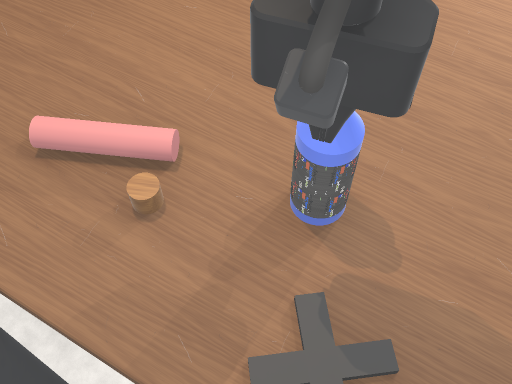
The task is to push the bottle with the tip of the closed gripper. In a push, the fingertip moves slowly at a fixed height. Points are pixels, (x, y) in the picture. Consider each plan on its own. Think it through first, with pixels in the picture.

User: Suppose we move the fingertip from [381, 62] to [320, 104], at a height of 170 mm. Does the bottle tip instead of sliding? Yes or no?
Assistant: Center of mass: [324, 161]
The push is 170 mm up, and the edge of the base is 31 mm past the center of mass.
Tipping takes table friction over about 0.2, and most tables have more.
Answer: Yes

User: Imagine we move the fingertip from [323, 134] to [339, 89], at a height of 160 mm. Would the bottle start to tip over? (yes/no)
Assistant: Center of mass: [324, 161]
The push is 160 mm up, and the edge of the base is 31 mm past the center of mass.
Tipping takes table friction over about 0.2, and most tables have more.
Answer: yes
